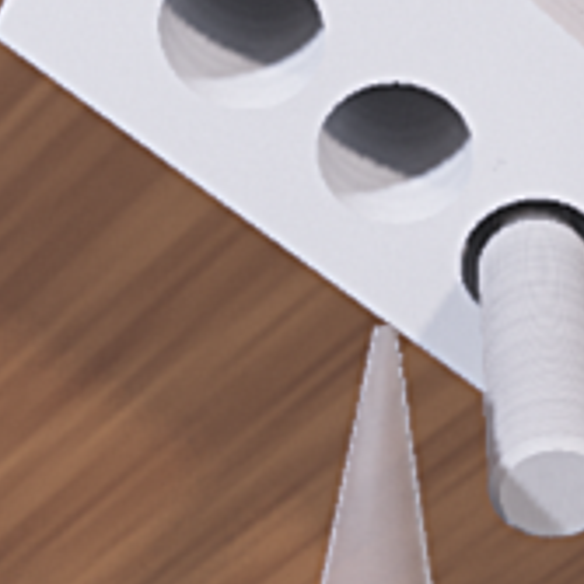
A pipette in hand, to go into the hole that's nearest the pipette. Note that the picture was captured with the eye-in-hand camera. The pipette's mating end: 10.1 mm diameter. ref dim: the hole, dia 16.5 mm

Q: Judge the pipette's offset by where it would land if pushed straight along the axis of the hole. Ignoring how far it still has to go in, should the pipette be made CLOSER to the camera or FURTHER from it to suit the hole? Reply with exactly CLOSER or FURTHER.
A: FURTHER
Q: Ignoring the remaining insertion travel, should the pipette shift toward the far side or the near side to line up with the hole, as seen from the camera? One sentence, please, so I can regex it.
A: It should shift toward the far side.
